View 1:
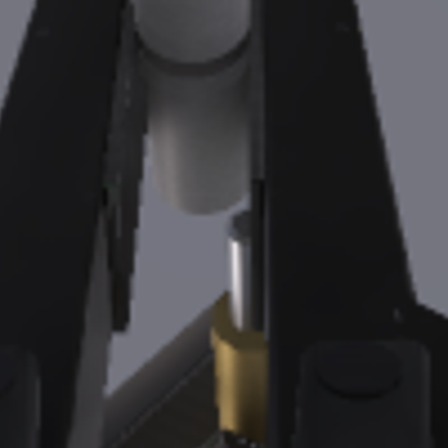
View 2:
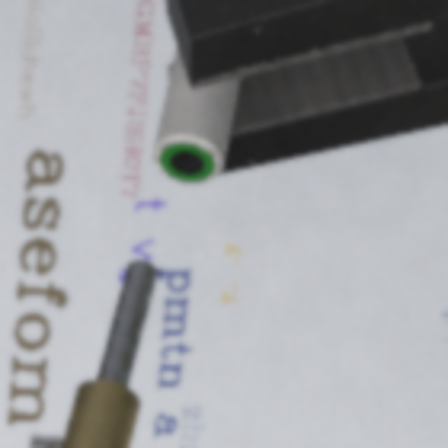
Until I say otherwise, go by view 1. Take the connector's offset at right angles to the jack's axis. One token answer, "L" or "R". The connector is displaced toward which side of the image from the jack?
R

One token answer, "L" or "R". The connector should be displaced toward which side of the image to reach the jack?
L

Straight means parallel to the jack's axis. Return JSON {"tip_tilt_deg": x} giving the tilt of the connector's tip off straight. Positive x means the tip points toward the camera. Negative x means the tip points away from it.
{"tip_tilt_deg": 2}

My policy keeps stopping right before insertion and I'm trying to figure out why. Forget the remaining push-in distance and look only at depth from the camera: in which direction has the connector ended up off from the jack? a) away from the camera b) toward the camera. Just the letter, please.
a

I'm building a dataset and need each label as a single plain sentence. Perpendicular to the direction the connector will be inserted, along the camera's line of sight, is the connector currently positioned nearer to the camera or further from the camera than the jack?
It is positioned further from the camera.
